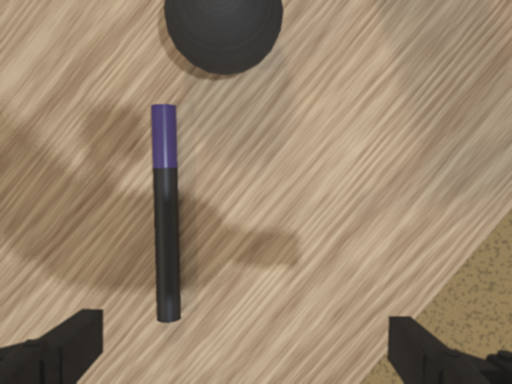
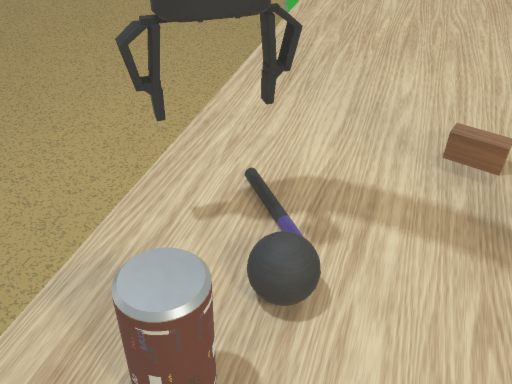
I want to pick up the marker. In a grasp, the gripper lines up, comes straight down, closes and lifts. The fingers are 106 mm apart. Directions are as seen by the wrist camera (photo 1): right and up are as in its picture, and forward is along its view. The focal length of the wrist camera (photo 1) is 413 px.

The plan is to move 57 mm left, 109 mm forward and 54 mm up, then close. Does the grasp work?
No.
